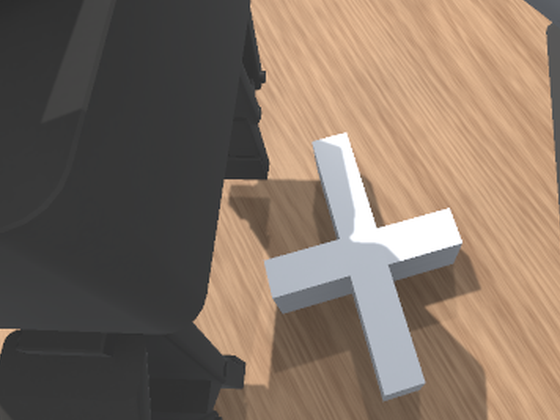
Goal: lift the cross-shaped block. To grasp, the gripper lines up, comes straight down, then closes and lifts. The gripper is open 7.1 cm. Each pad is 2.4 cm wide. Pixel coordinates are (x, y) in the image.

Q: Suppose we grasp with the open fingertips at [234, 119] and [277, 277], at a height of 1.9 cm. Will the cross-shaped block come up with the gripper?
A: No.
